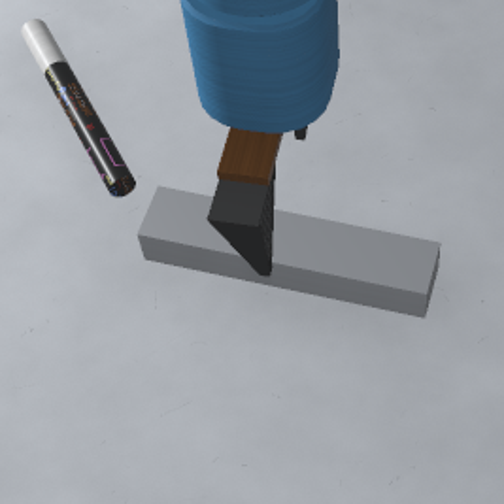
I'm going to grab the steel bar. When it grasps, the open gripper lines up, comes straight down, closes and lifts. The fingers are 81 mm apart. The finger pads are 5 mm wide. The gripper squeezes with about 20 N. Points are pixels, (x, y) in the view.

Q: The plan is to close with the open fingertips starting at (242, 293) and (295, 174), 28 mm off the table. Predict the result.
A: The fingers miss it, and close on air.
